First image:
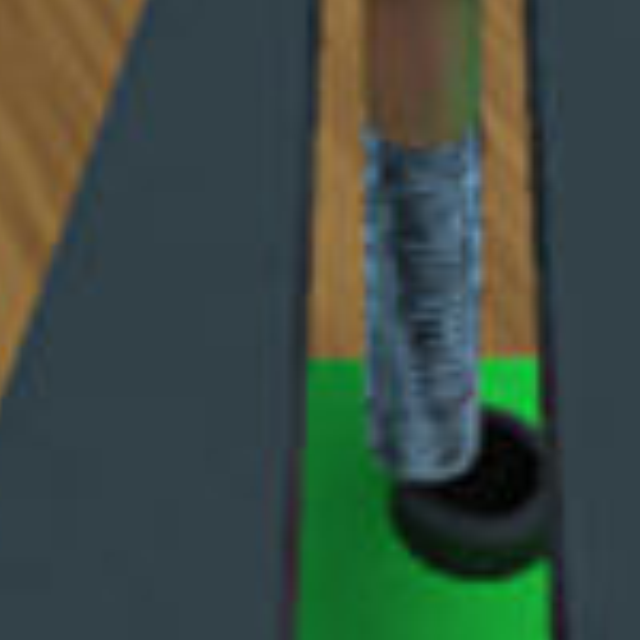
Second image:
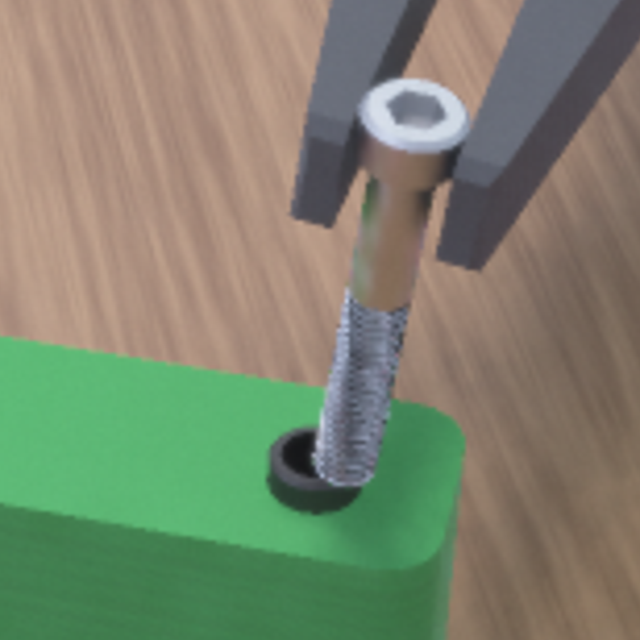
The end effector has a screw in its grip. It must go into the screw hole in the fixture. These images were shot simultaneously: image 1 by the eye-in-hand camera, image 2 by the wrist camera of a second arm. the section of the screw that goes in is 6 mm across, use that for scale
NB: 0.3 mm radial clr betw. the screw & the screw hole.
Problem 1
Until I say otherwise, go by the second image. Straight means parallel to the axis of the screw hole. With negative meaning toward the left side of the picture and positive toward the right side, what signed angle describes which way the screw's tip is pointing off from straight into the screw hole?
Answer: -5°

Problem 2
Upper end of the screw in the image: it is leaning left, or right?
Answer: right
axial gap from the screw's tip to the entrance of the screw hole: 0.5 mm
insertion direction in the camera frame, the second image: [0.03, 0.77, 0.64]

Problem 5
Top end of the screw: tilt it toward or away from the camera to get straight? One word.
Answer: away

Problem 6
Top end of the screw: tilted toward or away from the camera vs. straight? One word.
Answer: toward
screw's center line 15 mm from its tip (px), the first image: (422, 228)

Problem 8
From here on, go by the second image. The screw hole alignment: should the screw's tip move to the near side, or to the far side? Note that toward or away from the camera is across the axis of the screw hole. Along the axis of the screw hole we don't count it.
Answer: far side

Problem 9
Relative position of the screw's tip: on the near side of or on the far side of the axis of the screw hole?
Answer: near side
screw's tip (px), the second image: (344, 465)
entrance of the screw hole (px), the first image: (480, 466)
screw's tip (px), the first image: (423, 440)

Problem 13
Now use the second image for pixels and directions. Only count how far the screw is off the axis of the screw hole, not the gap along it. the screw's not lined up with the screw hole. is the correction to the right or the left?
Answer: to the left

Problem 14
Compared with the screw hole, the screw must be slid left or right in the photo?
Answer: Left
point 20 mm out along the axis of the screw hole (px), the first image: (527, 192)
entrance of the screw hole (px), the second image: (315, 454)
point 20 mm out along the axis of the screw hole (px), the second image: (324, 290)
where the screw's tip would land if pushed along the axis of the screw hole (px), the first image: (422, 446)
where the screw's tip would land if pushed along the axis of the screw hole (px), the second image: (344, 469)
